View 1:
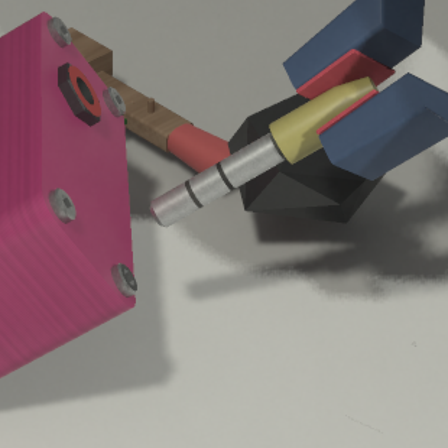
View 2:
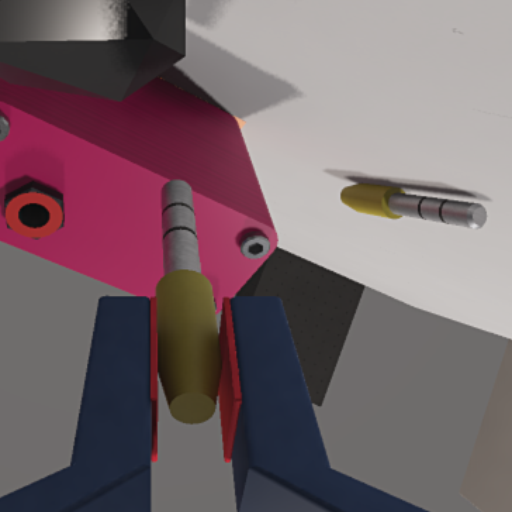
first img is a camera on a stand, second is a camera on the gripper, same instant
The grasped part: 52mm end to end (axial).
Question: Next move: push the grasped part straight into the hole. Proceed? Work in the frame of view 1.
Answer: No. Tilt the grasped part's rear end 4° nearer to the camera, pivoting on its tip. Shift the grasped part 30 mm toward the top of the picture and 8 mm further from the camera. Then guide it straight in.
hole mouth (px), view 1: (85, 91)
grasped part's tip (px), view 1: (155, 216)
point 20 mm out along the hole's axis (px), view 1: (165, 44)
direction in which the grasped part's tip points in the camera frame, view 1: [-0.84, 0.49, 0.24]
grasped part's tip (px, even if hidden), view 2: (176, 190)
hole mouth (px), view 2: (34, 215)
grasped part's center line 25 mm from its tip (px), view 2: (182, 271)
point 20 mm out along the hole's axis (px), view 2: (23, 283)
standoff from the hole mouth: 2 mm
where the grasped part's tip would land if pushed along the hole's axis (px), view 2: (175, 183)
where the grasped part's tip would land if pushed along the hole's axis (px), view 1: (145, 221)
